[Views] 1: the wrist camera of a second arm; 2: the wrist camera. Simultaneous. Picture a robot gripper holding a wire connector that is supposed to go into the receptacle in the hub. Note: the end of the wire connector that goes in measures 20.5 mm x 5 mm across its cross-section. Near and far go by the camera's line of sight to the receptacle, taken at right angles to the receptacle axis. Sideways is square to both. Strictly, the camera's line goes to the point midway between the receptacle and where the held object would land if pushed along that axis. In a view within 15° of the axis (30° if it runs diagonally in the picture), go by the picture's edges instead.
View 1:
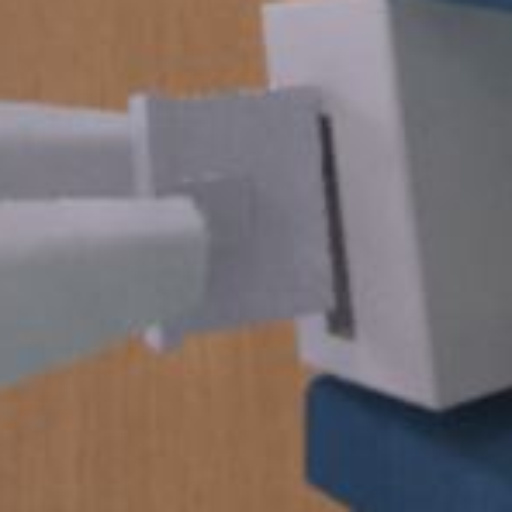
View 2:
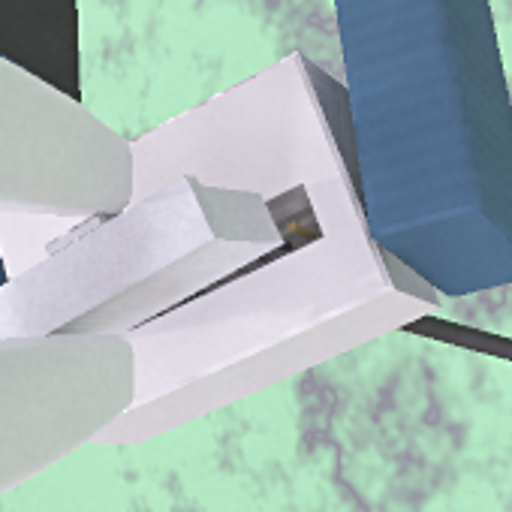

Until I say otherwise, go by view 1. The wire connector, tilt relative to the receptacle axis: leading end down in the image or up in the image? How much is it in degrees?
3.8 degrees down

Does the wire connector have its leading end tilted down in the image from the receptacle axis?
yes

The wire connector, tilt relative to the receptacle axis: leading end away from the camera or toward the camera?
toward

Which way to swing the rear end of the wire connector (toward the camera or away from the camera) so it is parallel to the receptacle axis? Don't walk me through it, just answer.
toward

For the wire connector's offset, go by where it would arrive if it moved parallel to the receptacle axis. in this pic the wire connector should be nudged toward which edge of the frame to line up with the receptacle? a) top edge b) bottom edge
b

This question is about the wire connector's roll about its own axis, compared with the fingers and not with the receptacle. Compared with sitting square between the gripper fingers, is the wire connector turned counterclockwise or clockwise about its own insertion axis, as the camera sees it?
Counterclockwise

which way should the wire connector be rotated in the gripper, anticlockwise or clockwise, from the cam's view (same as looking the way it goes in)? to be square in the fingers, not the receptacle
clockwise
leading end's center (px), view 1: [317, 193]
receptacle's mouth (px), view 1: [328, 225]
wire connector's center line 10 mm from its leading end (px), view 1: [216, 209]
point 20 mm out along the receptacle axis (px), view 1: [131, 272]
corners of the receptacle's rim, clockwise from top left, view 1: [302, 113], [330, 114], [356, 342], [327, 334]
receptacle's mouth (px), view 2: [213, 258]
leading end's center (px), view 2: [180, 270]
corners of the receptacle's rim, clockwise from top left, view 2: [110, 279], [303, 183], [324, 237], [128, 331]
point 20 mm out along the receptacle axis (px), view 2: [105, 223]
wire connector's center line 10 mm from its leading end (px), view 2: [128, 271]
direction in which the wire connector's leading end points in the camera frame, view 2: [0.39, 0.02, 0.92]
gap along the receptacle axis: 0.9 mm
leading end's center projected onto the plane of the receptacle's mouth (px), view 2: [184, 272]
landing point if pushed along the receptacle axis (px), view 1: [325, 191]

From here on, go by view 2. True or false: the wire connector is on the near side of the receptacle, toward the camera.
False

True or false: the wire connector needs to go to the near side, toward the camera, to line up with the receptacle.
True
